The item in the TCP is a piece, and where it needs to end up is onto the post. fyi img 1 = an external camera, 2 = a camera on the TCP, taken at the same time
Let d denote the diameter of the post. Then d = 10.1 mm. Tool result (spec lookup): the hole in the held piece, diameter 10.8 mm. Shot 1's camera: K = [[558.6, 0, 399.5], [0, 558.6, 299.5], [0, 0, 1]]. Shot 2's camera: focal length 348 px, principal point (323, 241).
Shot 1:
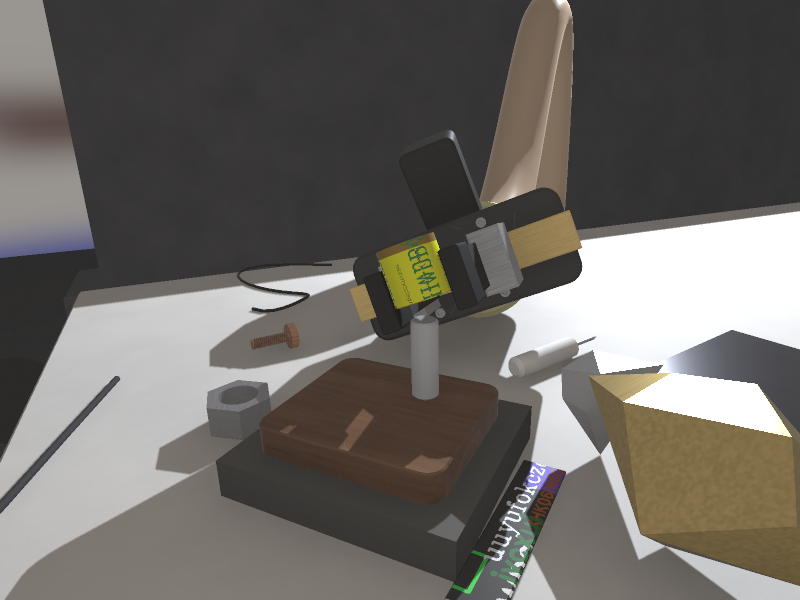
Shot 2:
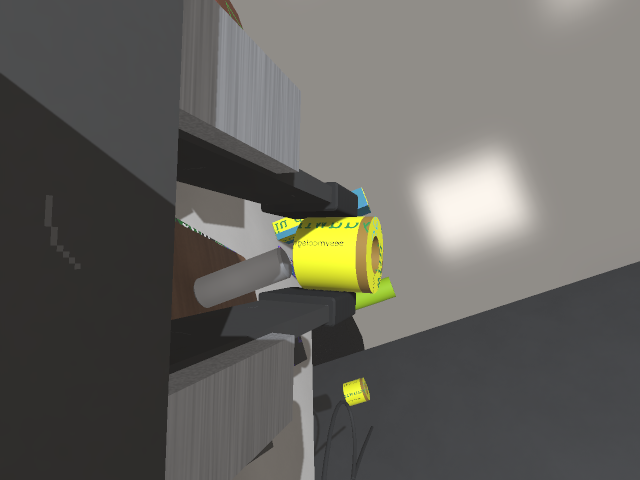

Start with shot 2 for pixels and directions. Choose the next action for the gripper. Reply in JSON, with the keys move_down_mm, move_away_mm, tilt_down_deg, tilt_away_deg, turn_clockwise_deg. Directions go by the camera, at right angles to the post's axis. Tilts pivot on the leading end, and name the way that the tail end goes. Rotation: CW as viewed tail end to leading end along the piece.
{"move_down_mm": 0.1, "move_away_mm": 1.0, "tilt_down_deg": -20, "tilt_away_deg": 14, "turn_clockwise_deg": 0}
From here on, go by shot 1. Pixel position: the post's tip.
(424, 319)
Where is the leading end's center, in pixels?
(424, 298)
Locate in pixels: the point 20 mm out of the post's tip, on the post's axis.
(423, 265)
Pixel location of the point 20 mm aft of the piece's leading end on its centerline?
(405, 245)
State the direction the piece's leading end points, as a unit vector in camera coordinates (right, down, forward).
[0.34, 0.94, 0.05]
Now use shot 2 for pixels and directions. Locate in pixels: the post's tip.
(286, 261)
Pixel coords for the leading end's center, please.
(307, 253)
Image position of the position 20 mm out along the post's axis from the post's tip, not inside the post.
(346, 239)
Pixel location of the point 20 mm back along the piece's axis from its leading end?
(372, 254)
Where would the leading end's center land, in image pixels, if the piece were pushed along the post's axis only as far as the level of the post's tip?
(285, 261)
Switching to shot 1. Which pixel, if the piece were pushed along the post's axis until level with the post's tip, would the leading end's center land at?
(424, 318)
